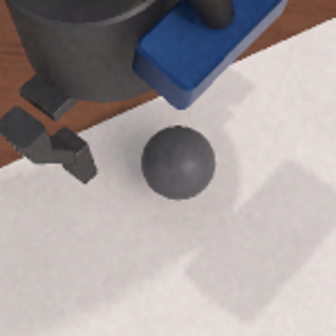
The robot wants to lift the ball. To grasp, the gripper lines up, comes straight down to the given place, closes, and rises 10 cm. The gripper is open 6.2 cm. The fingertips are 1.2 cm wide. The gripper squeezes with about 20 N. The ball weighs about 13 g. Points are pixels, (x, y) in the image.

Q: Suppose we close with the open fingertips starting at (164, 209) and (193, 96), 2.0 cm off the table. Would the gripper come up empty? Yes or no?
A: No
